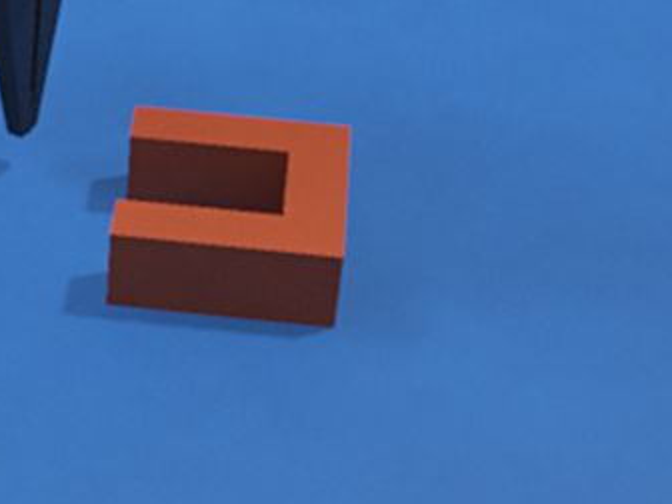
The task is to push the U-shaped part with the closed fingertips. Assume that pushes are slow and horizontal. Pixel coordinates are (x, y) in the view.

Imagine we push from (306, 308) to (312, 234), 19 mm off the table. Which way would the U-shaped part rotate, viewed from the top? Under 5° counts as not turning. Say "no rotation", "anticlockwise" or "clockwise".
anticlockwise
